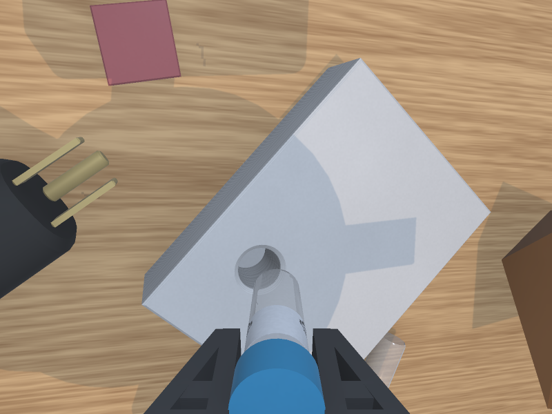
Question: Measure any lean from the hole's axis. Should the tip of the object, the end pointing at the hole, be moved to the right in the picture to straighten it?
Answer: No
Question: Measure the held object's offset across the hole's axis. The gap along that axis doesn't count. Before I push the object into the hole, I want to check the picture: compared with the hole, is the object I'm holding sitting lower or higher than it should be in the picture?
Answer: higher
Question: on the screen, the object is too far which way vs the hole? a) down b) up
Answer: b
